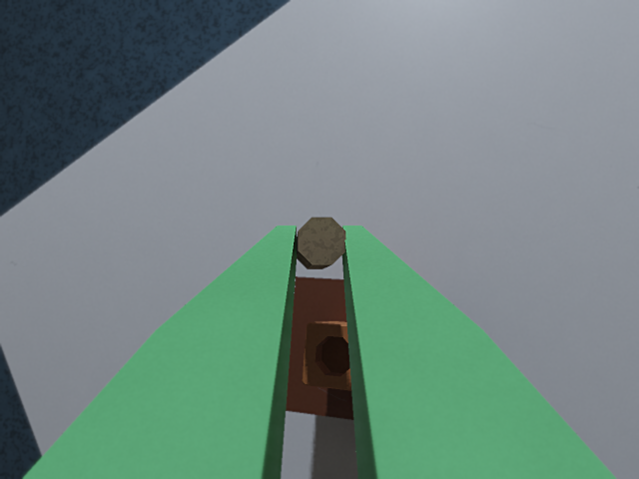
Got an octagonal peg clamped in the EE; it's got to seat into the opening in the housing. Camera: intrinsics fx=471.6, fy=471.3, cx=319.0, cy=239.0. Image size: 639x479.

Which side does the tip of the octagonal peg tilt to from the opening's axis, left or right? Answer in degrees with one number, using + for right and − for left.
-18.1
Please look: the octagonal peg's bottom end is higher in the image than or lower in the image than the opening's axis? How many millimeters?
30.7 mm higher
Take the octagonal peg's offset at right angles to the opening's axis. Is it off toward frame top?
Yes
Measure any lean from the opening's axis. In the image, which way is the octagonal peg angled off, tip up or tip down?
Tip up
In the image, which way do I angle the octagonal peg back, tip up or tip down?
Tip down
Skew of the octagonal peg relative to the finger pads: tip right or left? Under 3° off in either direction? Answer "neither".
left
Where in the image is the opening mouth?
[334, 356]
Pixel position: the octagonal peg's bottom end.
[314, 250]
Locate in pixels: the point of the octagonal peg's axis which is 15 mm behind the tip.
[318, 245]
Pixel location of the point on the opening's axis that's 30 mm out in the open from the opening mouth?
[306, 366]
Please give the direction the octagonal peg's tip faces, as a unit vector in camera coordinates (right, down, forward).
[-0.07, 0.10, 0.99]
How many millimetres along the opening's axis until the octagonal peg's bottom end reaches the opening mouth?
Unclear from nearly end-on: about 3 to 18 mm. A side view would help.
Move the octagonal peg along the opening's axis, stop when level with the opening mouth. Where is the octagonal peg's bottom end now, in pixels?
[322, 254]
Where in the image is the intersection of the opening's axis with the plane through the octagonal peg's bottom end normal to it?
[326, 358]
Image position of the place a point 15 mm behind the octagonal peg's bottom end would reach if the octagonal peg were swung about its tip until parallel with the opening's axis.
[300, 242]
